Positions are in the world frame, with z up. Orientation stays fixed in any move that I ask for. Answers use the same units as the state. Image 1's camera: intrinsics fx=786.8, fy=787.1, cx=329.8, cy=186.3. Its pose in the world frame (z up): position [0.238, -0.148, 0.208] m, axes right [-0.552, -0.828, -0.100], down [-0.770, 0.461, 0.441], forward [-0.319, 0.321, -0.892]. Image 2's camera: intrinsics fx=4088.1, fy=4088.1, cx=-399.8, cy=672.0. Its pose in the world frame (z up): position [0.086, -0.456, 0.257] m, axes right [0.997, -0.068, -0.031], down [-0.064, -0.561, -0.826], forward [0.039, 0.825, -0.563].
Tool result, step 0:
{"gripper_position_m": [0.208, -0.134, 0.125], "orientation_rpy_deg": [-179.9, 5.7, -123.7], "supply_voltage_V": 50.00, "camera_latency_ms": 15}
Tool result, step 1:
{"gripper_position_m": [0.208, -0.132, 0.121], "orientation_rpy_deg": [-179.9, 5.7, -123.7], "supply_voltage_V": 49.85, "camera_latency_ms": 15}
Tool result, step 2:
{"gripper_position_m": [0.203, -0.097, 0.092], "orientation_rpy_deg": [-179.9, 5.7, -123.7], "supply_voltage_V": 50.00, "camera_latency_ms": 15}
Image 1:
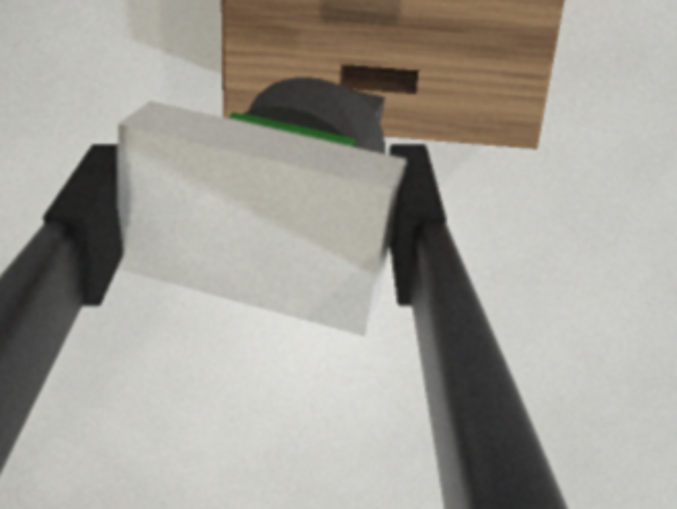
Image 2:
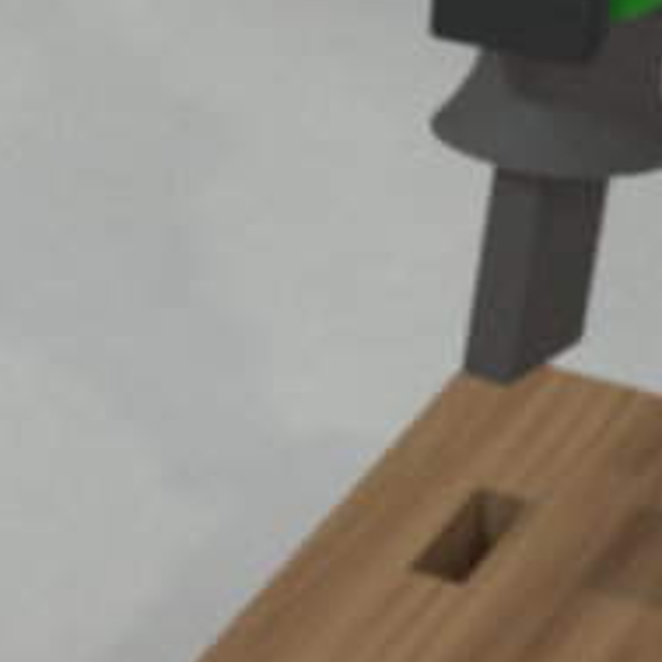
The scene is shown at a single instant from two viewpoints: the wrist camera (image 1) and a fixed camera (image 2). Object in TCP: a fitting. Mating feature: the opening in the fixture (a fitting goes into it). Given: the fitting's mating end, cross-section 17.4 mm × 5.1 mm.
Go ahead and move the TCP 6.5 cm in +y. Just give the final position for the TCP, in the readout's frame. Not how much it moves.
[0.203, -0.032, 0.092]

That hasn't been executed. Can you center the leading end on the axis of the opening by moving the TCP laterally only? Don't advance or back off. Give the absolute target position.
[0.198, -0.102, 0.092]

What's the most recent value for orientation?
[-179.9, 5.7, -123.7]
